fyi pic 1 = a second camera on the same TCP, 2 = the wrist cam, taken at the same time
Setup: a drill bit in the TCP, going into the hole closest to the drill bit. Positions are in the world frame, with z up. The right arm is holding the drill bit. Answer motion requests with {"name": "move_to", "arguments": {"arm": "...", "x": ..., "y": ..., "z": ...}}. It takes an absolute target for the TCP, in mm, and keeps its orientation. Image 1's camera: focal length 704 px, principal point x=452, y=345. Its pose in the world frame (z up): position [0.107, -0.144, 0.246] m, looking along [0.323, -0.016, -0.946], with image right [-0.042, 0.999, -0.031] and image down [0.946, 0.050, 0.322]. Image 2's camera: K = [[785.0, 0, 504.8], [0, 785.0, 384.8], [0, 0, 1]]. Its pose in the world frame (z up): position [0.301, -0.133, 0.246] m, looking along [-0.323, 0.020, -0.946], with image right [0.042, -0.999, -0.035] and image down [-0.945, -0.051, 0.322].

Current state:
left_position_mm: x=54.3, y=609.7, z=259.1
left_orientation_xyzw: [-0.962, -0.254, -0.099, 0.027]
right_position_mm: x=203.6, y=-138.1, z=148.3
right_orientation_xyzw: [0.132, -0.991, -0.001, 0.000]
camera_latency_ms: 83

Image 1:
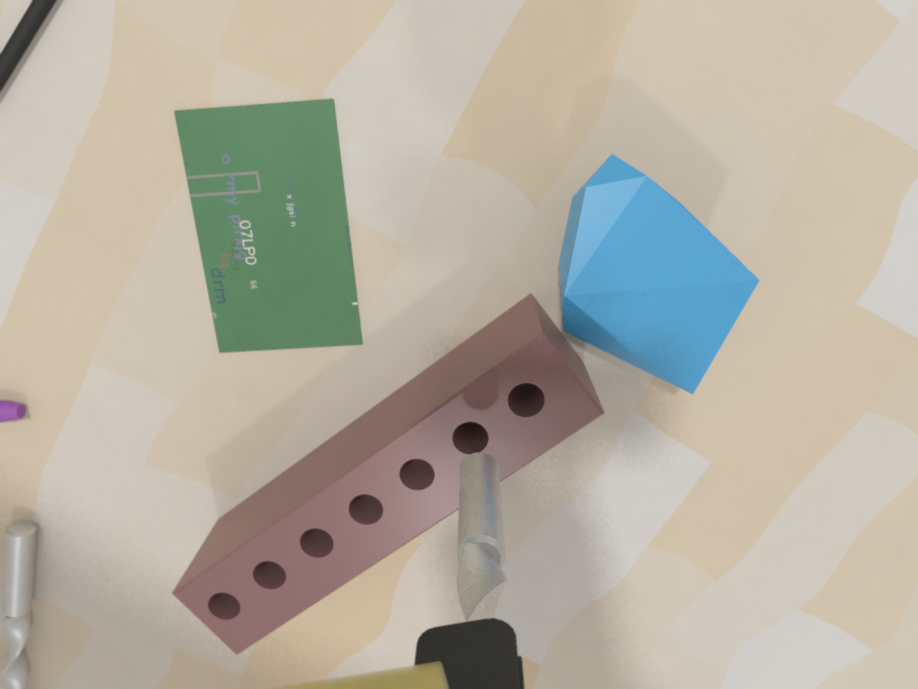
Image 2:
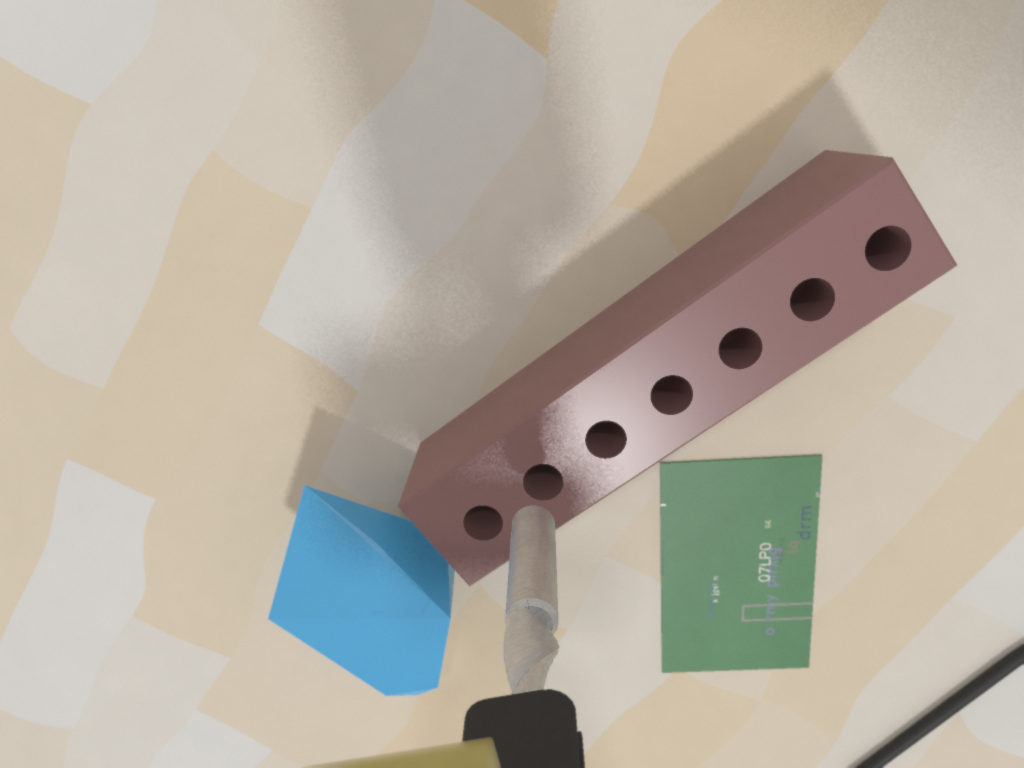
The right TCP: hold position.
{"name": "move_to", "arguments": {"arm": "right", "x": 203.6, "y": -138.1, "z": 148.3}}
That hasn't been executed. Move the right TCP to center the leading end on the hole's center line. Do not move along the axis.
{"name": "move_to", "arguments": {"arm": "right", "x": 204.9, "y": -140.7, "z": 148.3}}
